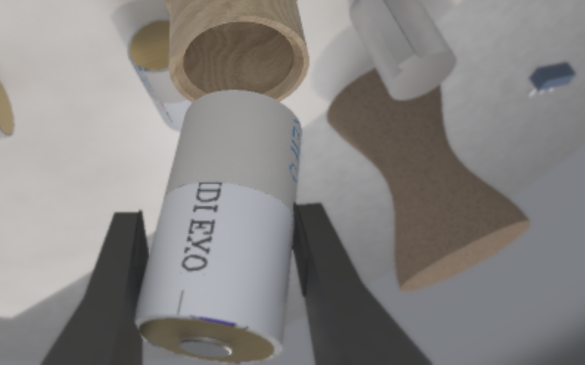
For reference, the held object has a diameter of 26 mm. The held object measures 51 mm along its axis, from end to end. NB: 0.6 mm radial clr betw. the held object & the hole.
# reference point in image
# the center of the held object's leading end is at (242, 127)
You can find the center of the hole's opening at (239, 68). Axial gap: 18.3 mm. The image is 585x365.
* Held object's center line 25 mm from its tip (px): (226, 225)
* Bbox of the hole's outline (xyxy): [183, 27, 295, 104]
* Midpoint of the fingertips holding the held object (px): (219, 228)
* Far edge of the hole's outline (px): (242, 104)
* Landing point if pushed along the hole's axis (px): (237, 68)
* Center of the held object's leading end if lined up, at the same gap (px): (245, 127)

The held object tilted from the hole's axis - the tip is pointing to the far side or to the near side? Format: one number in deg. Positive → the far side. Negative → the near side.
1
